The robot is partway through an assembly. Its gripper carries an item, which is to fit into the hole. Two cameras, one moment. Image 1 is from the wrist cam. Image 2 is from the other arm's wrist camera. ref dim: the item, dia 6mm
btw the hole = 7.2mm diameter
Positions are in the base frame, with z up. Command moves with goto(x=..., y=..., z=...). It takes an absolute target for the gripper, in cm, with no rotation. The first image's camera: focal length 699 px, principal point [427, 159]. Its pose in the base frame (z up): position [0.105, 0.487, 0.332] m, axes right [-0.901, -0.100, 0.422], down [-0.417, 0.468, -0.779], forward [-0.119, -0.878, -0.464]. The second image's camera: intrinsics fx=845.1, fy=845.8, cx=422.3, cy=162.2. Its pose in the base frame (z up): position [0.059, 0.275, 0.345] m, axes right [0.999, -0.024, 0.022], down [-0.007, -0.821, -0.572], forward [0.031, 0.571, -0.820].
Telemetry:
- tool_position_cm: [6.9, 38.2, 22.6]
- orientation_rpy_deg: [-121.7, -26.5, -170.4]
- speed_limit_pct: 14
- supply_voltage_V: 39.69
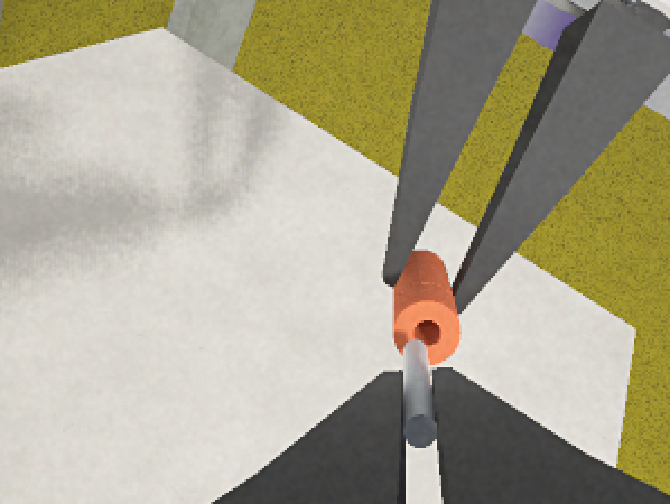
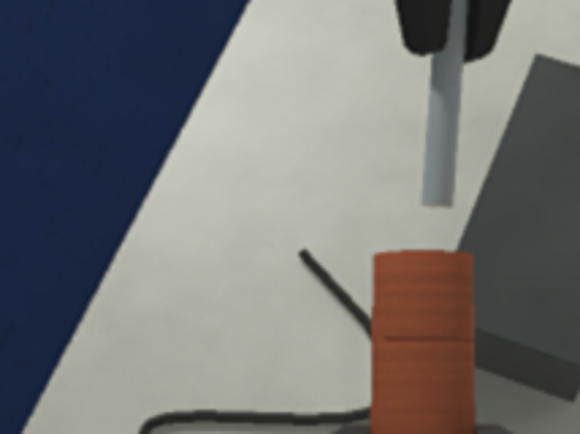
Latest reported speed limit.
14%

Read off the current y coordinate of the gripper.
38.2 cm
